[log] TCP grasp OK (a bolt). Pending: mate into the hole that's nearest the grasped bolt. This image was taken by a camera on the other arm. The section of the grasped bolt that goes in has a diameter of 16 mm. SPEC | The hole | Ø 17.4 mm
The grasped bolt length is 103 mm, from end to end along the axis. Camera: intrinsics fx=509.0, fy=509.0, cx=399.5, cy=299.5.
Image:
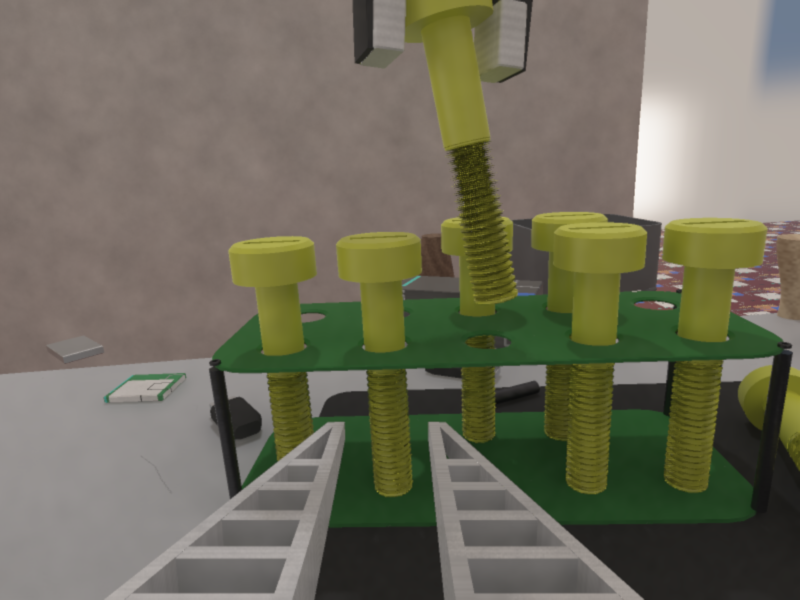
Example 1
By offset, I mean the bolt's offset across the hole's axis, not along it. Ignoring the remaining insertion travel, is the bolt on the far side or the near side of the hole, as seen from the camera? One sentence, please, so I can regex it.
It is on the near side.

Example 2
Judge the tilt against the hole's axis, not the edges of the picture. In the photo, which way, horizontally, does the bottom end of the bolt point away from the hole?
Right

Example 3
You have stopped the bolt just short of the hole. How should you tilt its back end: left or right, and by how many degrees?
Right, 10°

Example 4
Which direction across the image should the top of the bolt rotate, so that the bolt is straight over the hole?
Right

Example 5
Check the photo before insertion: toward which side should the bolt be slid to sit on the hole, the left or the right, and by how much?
The left, 3.0 mm

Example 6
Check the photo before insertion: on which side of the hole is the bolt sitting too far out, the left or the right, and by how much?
The right, 3.0 mm

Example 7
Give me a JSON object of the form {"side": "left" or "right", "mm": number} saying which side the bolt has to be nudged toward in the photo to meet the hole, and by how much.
{"side": "left", "mm": 3.0}
